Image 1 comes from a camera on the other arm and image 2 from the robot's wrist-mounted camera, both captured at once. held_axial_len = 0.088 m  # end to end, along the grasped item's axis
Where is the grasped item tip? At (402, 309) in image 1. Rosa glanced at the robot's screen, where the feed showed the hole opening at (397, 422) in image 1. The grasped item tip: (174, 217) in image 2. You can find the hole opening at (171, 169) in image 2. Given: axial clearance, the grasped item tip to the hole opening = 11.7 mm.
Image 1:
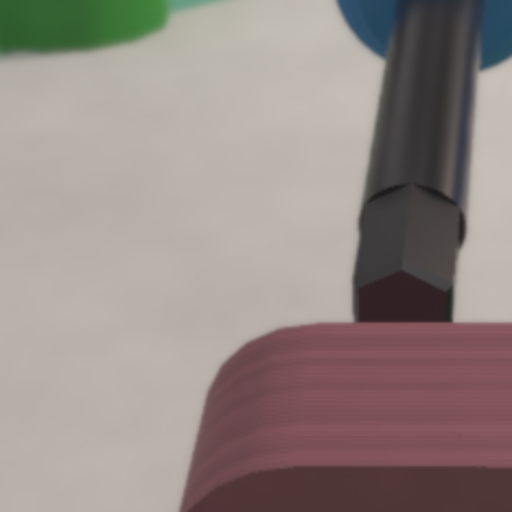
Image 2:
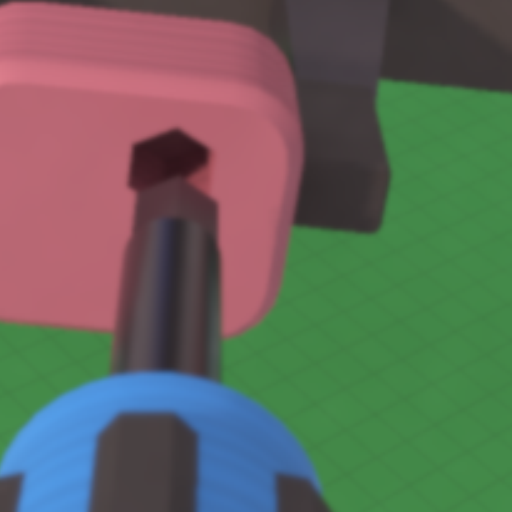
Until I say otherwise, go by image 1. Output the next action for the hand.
Tilt the grasped item's rear end 2° left and 6° away from the camera, pivoting on its tip. Shift the grasped item 1.4 mm away from the camera. Then slide it straight in.
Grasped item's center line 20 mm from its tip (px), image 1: (421, 156)
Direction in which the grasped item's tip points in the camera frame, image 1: [-0.06, 0.55, -0.83]
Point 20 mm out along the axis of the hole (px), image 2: (173, 277)
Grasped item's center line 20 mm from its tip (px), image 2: (169, 314)
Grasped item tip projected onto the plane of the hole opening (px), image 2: (173, 157)
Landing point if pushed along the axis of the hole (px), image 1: (395, 406)
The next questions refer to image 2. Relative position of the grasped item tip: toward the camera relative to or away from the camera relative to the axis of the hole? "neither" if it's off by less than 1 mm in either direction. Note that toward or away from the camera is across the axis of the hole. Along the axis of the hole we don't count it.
Toward
